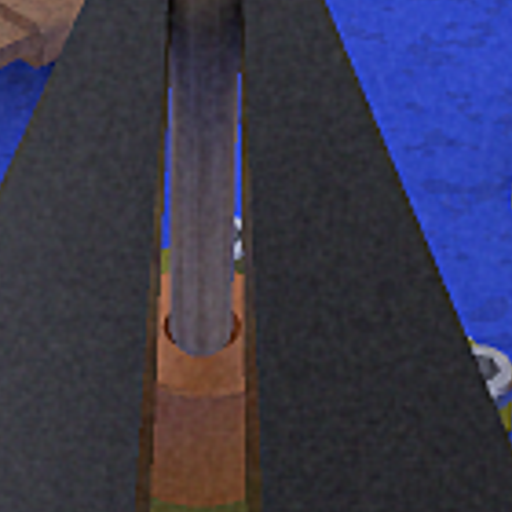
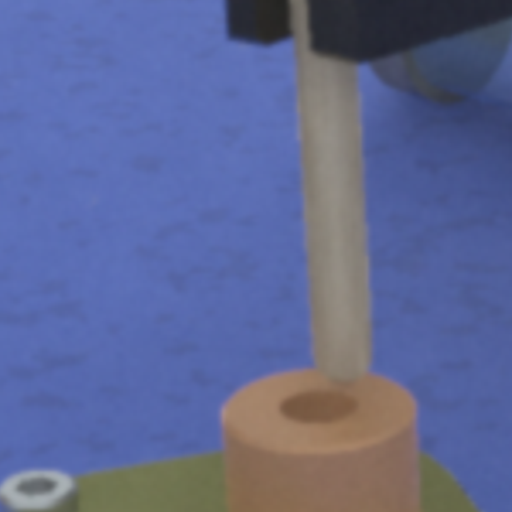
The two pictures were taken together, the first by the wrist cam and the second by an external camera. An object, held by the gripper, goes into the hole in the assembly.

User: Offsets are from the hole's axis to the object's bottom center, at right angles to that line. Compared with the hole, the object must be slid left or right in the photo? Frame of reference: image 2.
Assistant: Left
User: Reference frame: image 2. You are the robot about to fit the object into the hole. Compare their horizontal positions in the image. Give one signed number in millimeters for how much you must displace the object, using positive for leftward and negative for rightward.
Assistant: +2.2 mm
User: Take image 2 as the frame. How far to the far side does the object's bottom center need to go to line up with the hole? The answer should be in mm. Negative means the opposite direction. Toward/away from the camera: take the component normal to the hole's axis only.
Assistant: -3.0
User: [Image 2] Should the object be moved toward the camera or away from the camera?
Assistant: toward the camera
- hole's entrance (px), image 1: [202, 325]
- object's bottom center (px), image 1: [200, 349]
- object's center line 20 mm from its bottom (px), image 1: [203, 138]
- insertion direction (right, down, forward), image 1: [-0.02, 0.87, 0.49]
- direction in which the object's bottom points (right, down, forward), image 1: [-0.02, 0.87, 0.49]
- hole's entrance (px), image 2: [318, 406]
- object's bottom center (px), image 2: [344, 380]
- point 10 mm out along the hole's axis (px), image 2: [311, 291]
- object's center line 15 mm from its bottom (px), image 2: [334, 207]
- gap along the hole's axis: 0.8 mm
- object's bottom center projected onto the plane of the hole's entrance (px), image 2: [344, 389]
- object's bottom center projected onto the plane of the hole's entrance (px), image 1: [200, 356]
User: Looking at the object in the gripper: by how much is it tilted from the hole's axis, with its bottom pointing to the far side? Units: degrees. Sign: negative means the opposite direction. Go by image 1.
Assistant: 0.0
